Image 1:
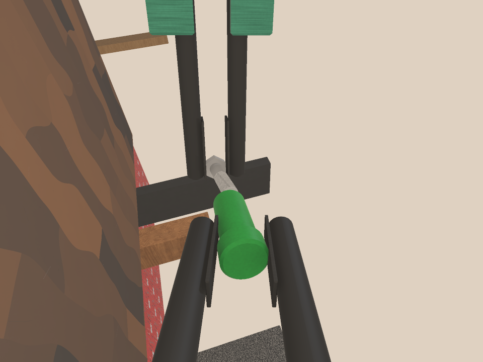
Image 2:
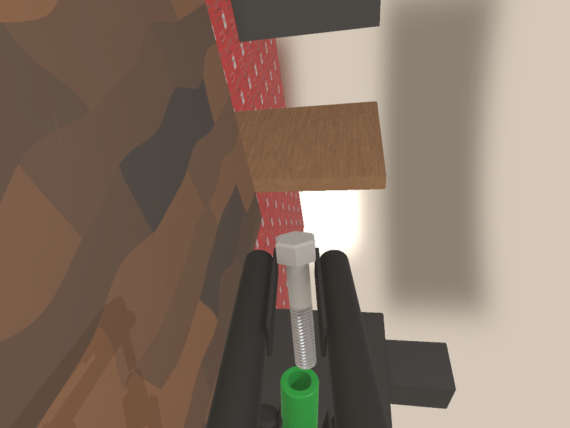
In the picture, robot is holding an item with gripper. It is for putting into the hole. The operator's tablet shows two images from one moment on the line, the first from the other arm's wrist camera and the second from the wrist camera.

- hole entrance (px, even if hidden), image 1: (228, 203)
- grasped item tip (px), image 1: (230, 194)
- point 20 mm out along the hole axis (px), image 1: (223, 184)
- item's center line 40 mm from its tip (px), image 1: (216, 169)
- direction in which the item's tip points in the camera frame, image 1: [0.25, 0.33, -0.91]
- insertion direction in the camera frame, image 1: [0.18, 0.42, -0.89]
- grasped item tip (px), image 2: (305, 362)
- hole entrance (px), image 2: (299, 380)
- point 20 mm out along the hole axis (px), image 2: (299, 338)
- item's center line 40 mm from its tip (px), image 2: (297, 262)
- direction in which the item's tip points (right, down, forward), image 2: [0.09, 0.95, 0.30]
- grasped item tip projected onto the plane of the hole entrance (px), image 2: (305, 380)
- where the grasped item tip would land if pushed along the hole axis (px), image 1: (233, 203)
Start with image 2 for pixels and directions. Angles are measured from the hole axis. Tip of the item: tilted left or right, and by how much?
Right by 5°
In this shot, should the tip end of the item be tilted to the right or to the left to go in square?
It should be tilted to the left.
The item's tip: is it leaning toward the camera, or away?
toward
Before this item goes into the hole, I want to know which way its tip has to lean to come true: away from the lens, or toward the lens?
Away from the lens
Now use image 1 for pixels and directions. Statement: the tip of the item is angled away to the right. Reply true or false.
true
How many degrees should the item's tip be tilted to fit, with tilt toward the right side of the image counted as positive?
-6°
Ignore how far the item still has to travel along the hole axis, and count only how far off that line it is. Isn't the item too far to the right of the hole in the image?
Yes
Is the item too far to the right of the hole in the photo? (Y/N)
Y
